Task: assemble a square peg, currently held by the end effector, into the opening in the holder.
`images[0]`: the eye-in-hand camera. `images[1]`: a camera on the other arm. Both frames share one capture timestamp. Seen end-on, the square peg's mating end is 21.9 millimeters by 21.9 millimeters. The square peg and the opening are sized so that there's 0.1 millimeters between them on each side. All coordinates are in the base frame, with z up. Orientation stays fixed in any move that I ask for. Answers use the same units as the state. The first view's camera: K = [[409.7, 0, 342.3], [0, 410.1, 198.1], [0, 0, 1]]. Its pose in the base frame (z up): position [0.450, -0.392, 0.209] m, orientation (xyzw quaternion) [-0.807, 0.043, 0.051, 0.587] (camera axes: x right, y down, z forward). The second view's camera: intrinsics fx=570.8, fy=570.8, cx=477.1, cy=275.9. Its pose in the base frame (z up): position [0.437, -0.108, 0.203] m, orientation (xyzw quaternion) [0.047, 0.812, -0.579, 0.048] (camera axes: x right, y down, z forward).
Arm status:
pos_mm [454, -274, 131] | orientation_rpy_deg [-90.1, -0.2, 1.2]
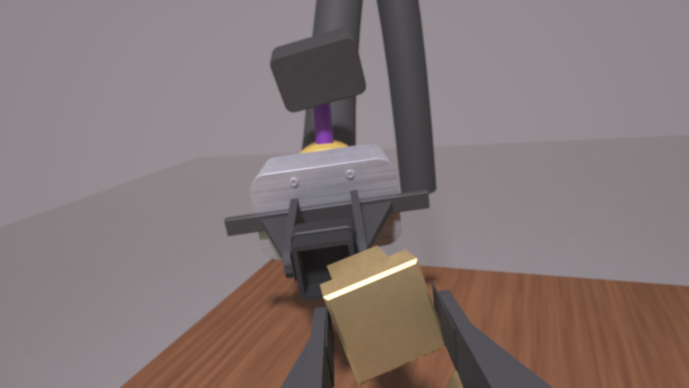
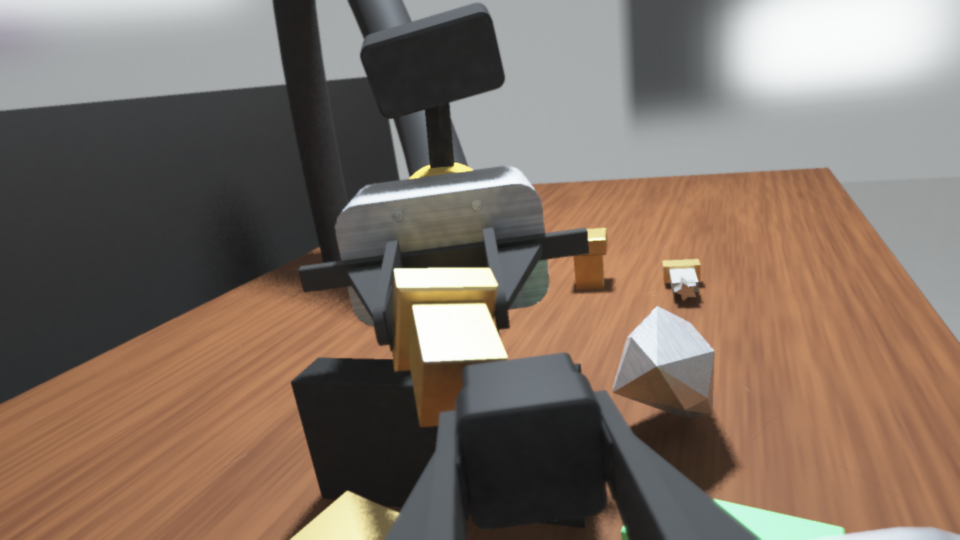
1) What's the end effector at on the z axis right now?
131 mm
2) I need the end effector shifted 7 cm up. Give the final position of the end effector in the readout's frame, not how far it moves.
[454, -274, 201]
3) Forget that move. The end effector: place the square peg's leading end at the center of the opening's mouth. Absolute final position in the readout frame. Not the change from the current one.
[439, -263, 131]
